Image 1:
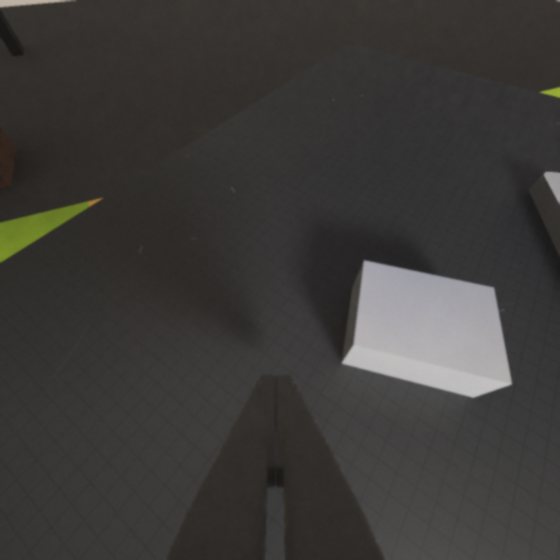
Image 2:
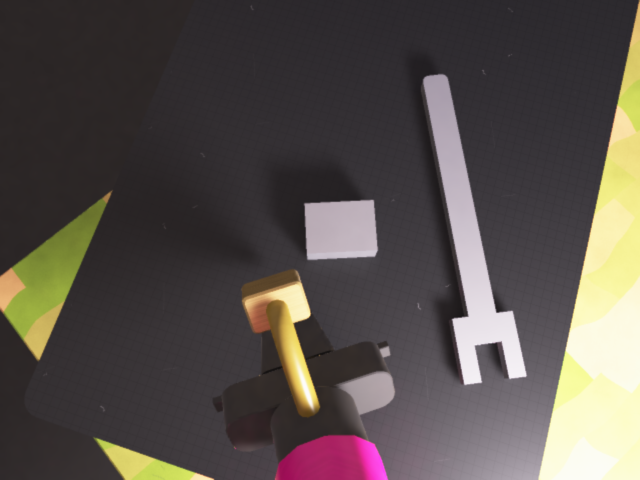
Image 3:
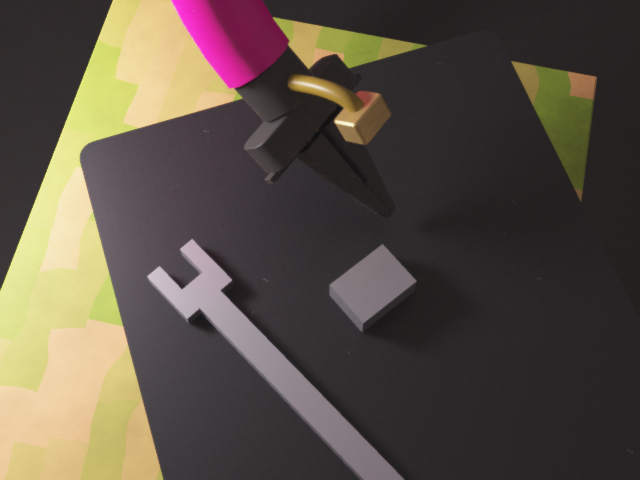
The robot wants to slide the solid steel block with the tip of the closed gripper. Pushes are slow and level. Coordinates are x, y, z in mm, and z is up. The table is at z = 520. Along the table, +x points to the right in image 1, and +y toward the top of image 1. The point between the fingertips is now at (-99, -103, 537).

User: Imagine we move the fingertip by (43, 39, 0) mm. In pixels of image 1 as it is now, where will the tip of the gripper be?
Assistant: (364, 301)

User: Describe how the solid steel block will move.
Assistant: It slides, and turns clockwise by about 15° (seen from above).

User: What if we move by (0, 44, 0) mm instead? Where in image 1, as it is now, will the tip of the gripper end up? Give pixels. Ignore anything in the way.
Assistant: (276, 292)
